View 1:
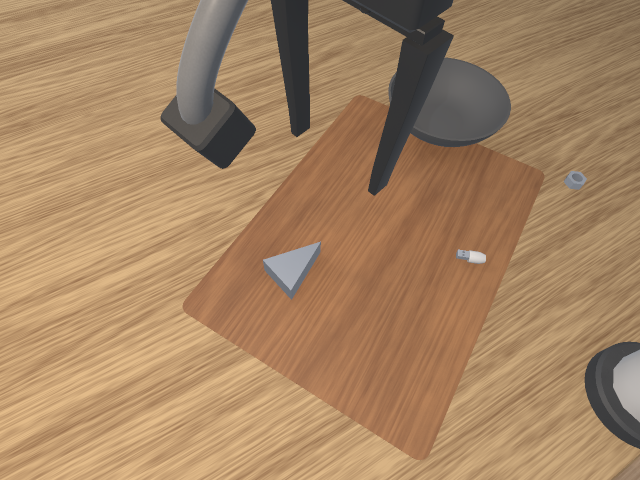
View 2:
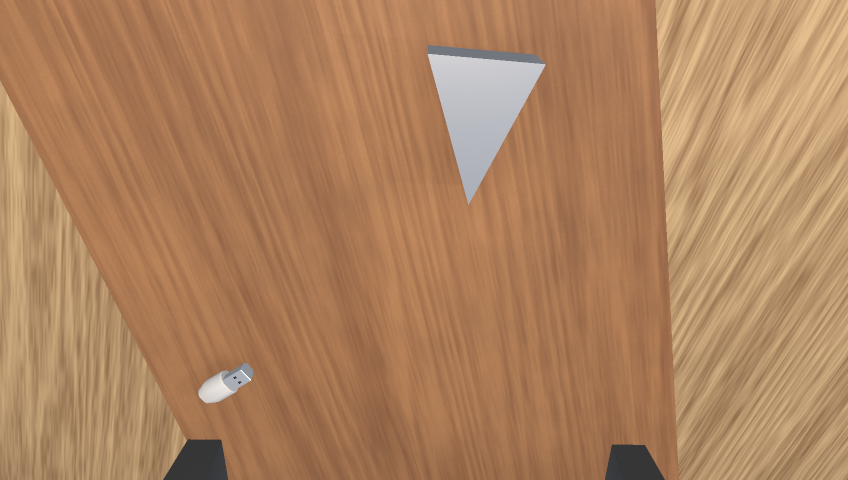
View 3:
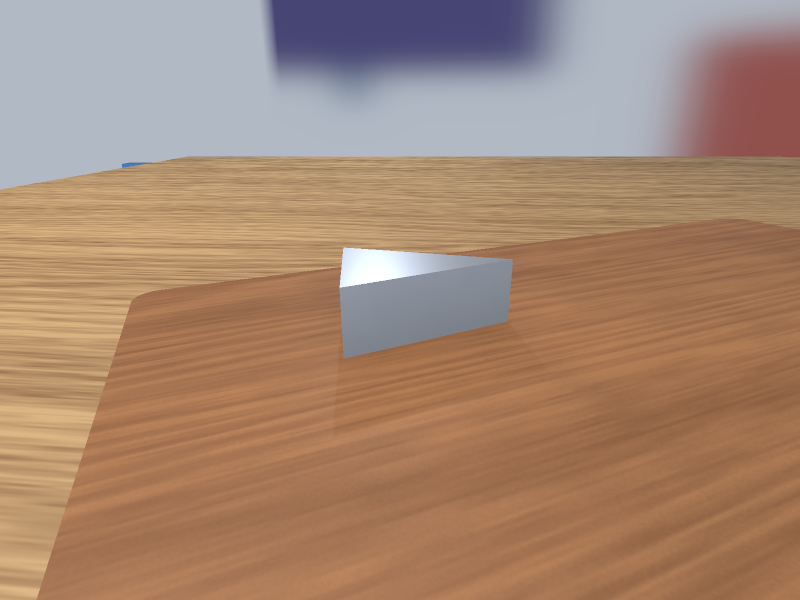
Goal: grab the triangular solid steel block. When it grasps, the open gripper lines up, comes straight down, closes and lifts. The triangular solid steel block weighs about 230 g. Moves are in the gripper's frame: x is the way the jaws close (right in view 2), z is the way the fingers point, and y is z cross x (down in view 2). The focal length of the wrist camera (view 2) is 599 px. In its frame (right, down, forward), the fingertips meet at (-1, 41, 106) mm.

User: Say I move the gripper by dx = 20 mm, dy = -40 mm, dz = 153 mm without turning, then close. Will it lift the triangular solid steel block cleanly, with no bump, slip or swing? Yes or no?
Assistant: Yes

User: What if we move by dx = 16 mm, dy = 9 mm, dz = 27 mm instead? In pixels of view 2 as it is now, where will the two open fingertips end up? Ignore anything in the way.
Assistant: (338, 406) and (638, 410)

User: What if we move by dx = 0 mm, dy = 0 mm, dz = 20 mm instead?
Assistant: (255, 391) and (579, 395)
